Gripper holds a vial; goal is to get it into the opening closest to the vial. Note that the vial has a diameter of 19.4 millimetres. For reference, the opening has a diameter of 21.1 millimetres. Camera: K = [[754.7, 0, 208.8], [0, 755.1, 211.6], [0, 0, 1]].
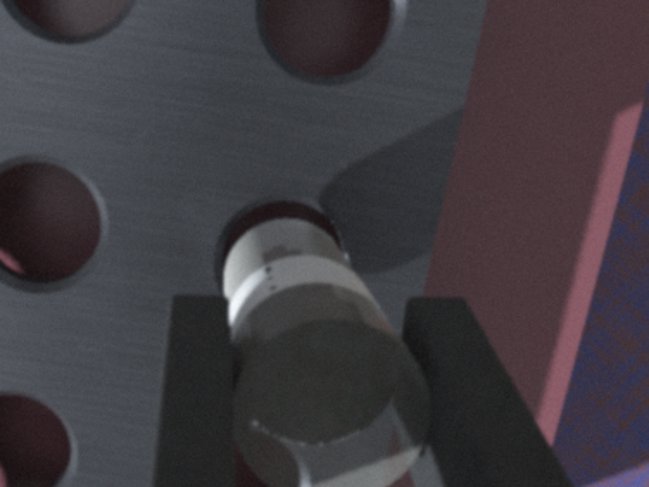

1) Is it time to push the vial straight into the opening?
No. Move the vial 0.7 mm to the right. Then push it straight in.
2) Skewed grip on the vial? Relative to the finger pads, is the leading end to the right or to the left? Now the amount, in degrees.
0°
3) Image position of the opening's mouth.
[284, 263]
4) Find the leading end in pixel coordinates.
[284, 276]
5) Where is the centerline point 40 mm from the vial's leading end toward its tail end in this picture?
[319, 380]
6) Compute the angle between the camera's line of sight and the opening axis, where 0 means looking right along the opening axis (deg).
16°
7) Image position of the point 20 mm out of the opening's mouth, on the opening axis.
[297, 299]
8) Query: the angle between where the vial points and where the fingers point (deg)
13°
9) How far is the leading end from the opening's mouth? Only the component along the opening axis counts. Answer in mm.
7.4 mm
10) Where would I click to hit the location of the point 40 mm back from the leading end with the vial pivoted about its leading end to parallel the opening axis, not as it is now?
[318, 380]
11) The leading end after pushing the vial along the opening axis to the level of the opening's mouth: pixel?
[280, 264]
